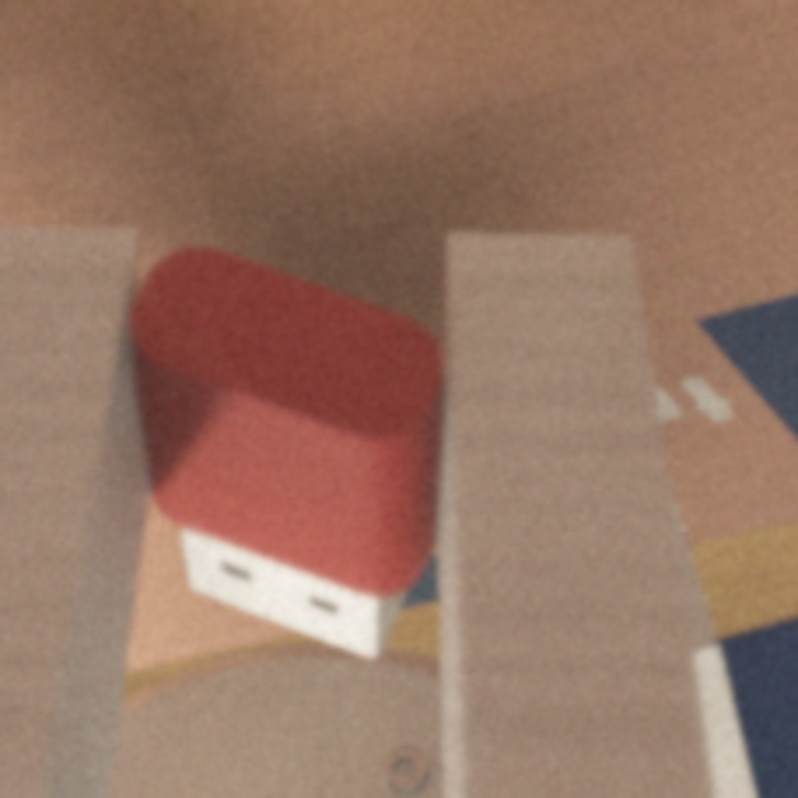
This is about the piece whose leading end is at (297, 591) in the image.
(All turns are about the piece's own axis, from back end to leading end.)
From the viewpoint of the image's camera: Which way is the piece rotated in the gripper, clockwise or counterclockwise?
clockwise
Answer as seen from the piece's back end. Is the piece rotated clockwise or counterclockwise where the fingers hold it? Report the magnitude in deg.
clockwise, 21°
